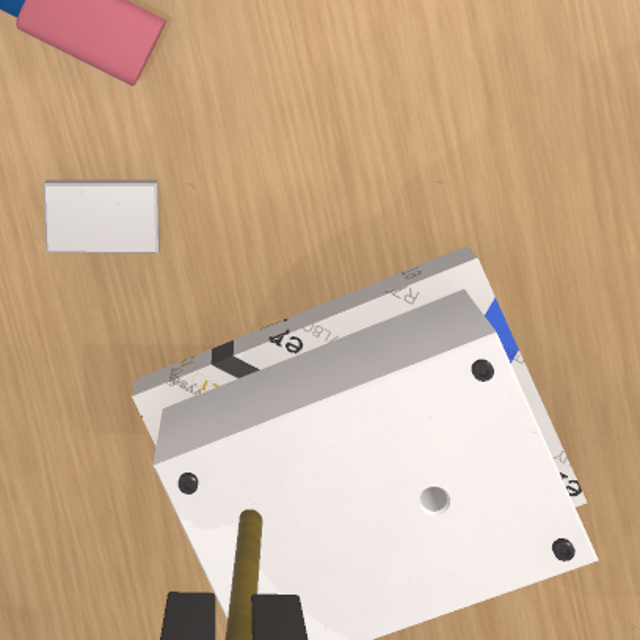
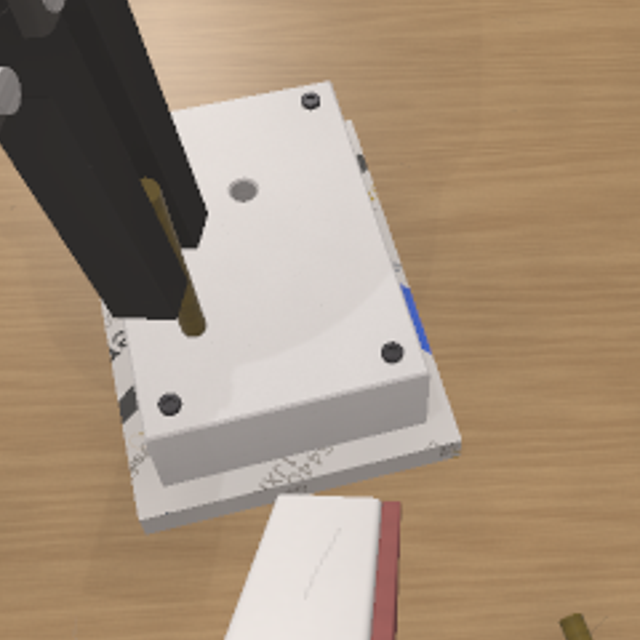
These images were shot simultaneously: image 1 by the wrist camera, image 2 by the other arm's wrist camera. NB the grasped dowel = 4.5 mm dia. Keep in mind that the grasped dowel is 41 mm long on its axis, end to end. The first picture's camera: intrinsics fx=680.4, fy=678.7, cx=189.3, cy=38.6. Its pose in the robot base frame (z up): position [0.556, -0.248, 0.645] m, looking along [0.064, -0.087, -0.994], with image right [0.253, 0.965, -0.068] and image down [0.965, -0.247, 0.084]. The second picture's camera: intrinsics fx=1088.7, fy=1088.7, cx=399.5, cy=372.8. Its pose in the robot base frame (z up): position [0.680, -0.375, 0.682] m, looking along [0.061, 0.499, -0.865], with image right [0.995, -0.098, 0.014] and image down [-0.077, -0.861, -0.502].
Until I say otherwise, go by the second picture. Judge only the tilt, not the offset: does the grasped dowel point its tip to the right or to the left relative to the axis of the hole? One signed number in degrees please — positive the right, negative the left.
2
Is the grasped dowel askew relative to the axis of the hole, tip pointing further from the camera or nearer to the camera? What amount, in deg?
5° further
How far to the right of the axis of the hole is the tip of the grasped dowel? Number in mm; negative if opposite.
-14
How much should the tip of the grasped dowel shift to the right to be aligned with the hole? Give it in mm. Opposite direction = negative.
14
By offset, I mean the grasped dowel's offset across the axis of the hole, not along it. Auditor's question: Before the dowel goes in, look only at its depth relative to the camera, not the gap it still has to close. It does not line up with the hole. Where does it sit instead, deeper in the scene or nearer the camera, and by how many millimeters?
Nearer the camera, 34 mm
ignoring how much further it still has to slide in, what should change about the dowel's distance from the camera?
make it farther
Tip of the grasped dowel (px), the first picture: (251, 519)
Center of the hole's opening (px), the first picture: (434, 501)
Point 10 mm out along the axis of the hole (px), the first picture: (450, 542)
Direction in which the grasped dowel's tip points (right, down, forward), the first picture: [0.16, -0.09, 0.98]
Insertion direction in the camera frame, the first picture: [0.07, -0.08, 0.99]
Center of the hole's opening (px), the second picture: (243, 190)
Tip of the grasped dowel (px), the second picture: (193, 326)
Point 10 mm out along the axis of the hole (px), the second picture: (237, 155)
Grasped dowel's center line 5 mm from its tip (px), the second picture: (188, 312)
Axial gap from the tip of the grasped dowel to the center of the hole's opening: 7 mm
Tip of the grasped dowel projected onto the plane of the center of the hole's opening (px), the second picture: (199, 346)
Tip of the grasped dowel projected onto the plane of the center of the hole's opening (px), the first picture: (250, 493)
